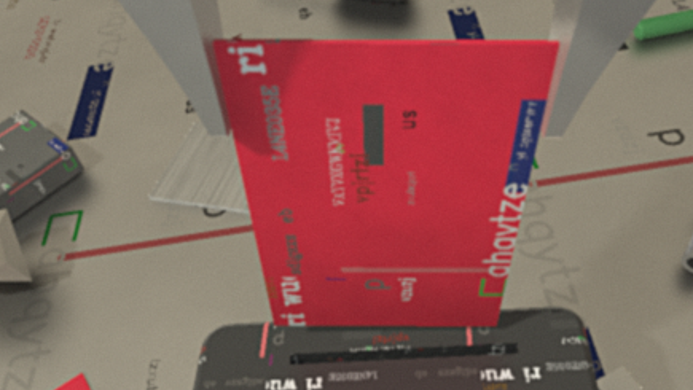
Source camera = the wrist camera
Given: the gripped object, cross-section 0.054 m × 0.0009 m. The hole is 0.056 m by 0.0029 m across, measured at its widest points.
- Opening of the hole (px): [402, 353]
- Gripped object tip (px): [385, 324]
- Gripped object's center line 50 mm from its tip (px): [385, 191]
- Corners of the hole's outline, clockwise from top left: [290, 354], [517, 342], [519, 353], [289, 364]
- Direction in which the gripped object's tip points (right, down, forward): [0.00, 0.69, 0.73]
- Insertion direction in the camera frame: [0.11, 0.70, 0.71]
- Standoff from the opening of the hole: 6.0 mm
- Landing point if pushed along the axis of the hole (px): [387, 337]
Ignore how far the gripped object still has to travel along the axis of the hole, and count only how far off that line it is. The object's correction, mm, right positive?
2.8 mm
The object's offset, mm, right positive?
-2.8 mm
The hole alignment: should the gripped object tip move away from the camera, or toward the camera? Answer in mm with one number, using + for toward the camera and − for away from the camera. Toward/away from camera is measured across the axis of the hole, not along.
5.3
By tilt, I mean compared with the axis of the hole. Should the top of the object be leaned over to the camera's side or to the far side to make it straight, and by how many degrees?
To the far side, 2 degrees.
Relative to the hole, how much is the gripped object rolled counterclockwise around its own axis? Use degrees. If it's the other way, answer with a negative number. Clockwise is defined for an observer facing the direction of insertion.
0
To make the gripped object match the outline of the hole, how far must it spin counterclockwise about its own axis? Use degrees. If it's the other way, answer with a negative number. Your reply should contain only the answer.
0
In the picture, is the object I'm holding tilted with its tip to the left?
Yes
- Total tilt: 6°
